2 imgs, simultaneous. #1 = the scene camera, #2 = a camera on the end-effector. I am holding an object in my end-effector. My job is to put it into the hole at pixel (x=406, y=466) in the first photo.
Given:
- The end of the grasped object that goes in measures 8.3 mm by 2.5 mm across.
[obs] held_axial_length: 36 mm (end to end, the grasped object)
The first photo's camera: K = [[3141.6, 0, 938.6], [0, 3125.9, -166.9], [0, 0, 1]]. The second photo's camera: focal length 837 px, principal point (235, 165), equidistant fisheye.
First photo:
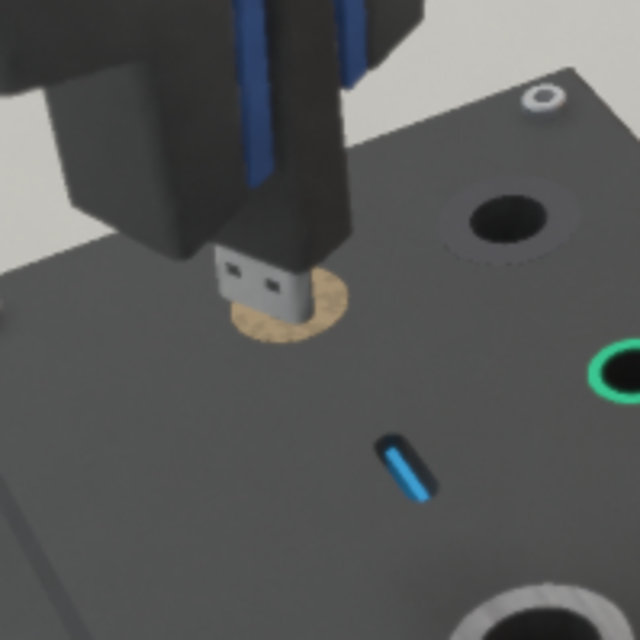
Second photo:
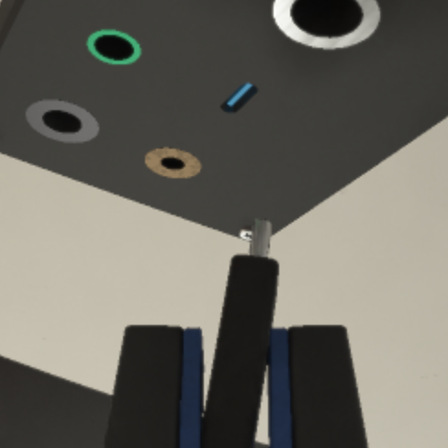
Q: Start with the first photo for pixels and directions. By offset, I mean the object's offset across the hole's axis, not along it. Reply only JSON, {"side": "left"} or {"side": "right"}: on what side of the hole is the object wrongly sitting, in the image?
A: {"side": "left"}
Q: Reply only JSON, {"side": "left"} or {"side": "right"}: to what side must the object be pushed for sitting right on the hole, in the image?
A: {"side": "right"}
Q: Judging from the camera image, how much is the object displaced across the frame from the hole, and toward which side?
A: 8.4 mm toward the left
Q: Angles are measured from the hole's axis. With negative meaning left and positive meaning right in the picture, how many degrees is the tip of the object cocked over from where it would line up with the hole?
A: -2°
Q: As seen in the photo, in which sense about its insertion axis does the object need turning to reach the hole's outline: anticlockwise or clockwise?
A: clockwise
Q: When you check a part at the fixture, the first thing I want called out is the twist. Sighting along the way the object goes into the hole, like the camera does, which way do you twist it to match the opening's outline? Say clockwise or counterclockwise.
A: clockwise
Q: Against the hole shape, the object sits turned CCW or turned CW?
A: CCW
